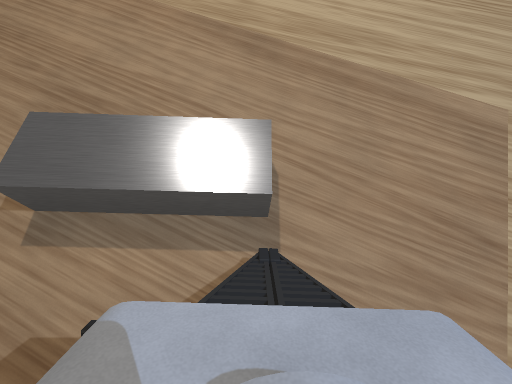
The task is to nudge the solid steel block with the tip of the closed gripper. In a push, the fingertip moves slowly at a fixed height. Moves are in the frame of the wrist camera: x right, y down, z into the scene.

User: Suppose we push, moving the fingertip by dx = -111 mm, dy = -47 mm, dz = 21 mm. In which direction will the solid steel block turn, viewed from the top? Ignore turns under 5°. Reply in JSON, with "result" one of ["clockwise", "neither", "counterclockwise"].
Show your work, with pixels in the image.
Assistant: The push goes from (267, 258) to (100, 180).
In the image, it goes mostly left.
The center of mass is at (151, 165).
The push's line passes below the center of mass.
Pushing left, below the center of mass, turns it clockwise.
Answer: {"result": "clockwise"}

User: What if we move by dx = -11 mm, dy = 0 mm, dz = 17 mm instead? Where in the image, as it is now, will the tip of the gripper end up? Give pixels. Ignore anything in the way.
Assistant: (248, 251)
